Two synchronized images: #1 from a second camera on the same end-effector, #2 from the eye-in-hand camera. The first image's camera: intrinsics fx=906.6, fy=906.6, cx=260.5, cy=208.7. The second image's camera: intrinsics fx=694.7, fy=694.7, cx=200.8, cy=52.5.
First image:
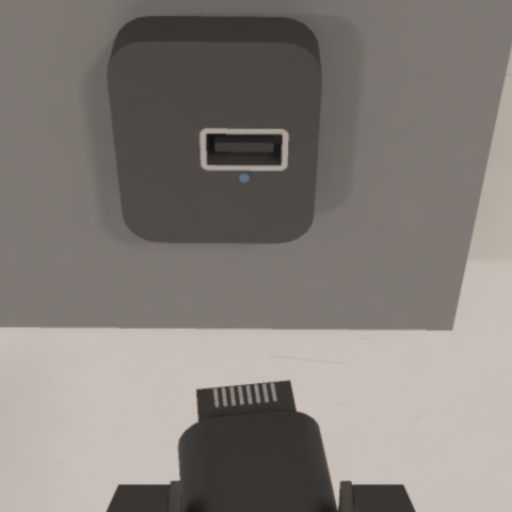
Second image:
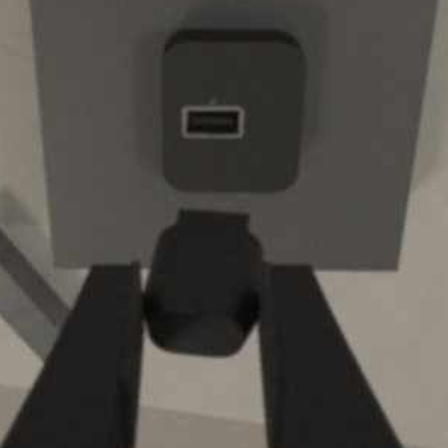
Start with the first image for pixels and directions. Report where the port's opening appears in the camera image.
[244, 149]
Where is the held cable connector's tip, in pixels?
[243, 399]
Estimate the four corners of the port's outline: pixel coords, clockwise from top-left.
[205, 133], [282, 133], [281, 165], [206, 165]
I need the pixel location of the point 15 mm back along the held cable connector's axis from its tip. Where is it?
[255, 483]
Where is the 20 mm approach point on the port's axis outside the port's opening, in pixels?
[242, 216]
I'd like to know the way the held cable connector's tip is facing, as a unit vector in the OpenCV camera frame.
[-0.12, -0.60, 0.79]
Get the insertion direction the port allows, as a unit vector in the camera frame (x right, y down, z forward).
[0.00, -0.63, 0.77]
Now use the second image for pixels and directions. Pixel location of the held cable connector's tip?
[214, 224]
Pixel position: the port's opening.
[212, 122]
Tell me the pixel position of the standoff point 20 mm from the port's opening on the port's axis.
[214, 160]
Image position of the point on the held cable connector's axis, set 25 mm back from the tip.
[198, 318]
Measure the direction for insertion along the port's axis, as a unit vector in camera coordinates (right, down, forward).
[0.00, -0.39, 0.92]
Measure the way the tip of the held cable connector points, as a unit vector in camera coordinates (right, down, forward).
[0.12, -0.41, 0.90]
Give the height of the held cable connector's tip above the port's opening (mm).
55.1 mm
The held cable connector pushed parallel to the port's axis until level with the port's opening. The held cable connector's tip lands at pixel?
[210, 100]
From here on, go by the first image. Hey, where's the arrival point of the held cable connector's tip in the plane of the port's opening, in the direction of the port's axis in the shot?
[247, 177]
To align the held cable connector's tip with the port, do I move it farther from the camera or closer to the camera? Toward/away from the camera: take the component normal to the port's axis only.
closer
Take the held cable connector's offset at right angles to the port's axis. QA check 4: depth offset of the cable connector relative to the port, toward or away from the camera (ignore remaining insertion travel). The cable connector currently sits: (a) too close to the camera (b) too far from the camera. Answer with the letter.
b
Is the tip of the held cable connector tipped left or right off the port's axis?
left
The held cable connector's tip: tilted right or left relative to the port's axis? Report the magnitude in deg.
left, 7°
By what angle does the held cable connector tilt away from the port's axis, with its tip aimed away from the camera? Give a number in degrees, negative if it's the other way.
2
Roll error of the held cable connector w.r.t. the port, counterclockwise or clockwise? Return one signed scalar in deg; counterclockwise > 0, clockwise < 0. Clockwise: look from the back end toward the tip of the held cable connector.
1
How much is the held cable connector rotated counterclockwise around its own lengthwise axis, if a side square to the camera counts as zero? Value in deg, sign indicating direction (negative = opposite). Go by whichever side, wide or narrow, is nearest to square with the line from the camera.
-5
